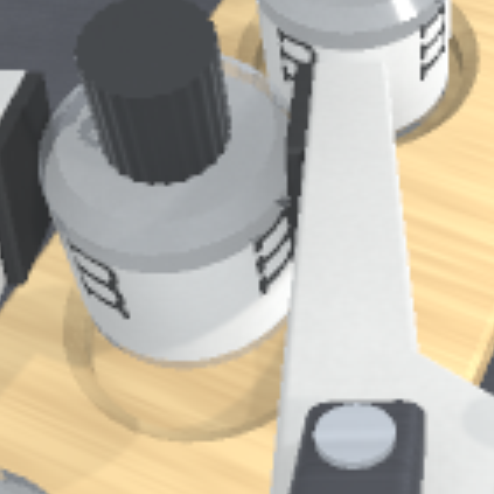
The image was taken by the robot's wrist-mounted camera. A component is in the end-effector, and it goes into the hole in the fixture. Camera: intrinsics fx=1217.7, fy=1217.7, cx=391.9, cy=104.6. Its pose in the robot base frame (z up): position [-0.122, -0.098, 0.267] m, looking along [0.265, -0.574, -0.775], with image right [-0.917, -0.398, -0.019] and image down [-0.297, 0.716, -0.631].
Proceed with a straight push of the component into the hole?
Yes. It's lined up and straight, so slide it straight in.
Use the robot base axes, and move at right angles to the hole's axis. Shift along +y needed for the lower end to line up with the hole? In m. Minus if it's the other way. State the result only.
-0.0001
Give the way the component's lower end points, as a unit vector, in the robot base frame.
[0.02, 0.01, -1.00]
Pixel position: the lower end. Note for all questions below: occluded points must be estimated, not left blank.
[198, 276]
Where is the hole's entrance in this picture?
[206, 307]
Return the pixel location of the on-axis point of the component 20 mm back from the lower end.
[173, 166]
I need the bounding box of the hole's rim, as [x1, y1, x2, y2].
[81, 204, 330, 424]
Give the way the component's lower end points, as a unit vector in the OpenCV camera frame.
[-0.01, 0.63, 0.78]
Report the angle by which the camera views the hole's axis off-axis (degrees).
31
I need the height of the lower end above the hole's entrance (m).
0.0068
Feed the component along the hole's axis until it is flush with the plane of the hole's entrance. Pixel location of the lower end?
[207, 308]
